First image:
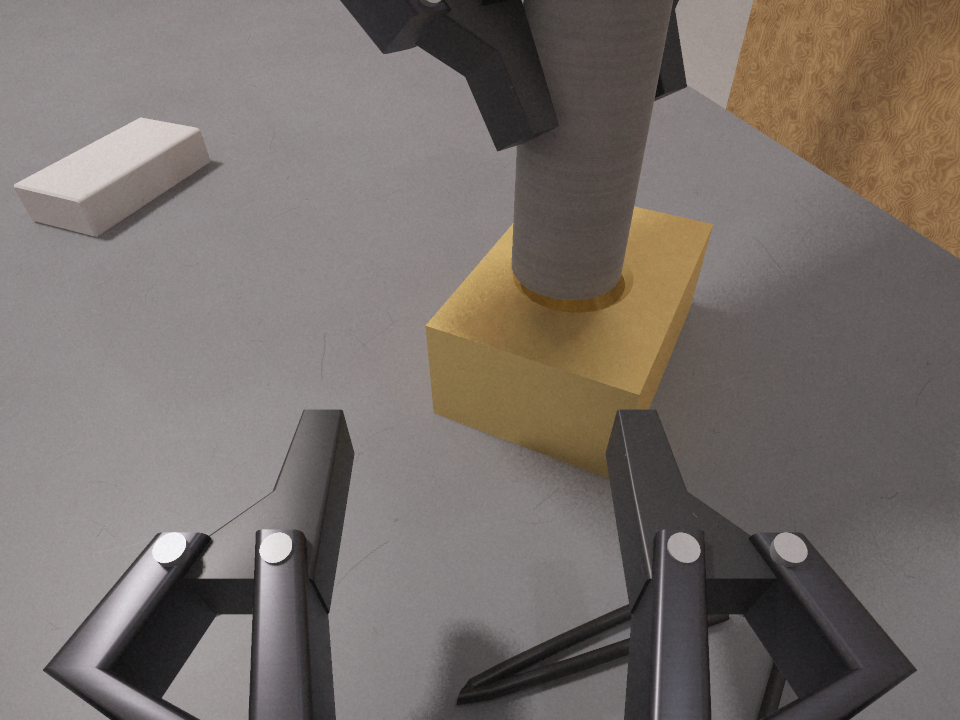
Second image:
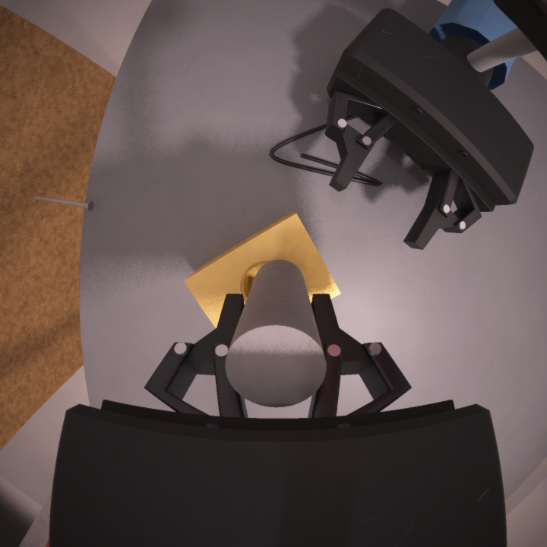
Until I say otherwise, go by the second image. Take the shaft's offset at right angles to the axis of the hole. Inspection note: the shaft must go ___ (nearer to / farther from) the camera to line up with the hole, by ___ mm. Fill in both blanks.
Farther from, 5.2 mm
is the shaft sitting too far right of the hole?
yes
